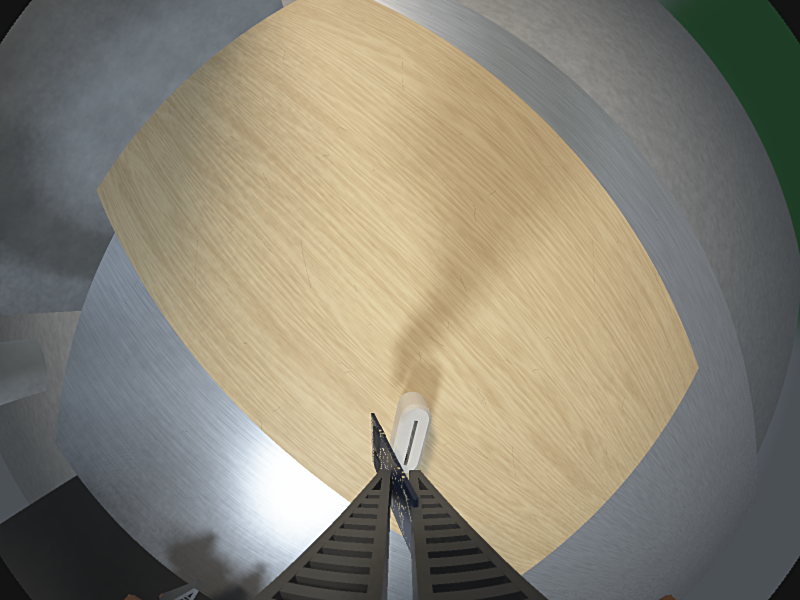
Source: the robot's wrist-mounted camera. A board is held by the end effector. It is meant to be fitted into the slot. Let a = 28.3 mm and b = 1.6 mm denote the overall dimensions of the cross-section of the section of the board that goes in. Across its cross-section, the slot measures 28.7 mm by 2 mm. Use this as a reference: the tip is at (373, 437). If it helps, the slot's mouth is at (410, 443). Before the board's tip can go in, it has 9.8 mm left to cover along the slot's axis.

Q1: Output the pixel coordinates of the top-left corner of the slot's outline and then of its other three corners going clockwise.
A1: (414, 420), (418, 420), (406, 465), (403, 465)

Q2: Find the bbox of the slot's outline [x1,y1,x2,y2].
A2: [403, 420, 418, 465]

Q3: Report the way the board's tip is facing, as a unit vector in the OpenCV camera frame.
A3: [-0.28, -0.06, 0.96]

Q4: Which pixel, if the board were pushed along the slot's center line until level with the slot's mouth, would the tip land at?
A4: (373, 429)

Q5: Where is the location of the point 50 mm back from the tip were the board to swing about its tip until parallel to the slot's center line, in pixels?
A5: (370, 500)

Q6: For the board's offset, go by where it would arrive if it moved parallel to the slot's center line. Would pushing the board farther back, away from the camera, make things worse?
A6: No

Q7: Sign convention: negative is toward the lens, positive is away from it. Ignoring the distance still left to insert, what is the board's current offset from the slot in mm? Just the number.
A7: -11

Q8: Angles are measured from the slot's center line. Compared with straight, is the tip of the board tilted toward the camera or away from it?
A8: The tip is tilted 3.7° toward the camera.

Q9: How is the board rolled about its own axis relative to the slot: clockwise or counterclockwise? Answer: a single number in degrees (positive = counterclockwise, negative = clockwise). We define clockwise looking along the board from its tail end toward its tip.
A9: 11.4

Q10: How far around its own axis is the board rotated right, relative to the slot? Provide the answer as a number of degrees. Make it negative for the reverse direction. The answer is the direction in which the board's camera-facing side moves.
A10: -11.4

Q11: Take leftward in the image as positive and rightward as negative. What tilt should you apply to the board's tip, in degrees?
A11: -12.4°

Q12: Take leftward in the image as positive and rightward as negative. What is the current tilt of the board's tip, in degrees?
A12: 12.4°
